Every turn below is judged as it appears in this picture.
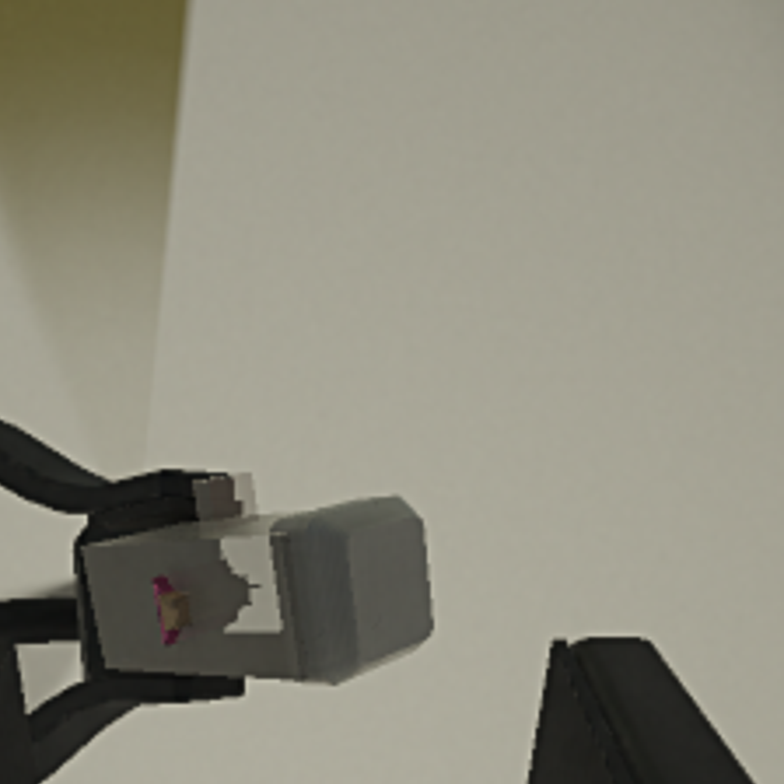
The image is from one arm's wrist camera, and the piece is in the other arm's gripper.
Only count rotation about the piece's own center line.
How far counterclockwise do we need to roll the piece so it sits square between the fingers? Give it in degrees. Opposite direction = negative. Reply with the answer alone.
-11
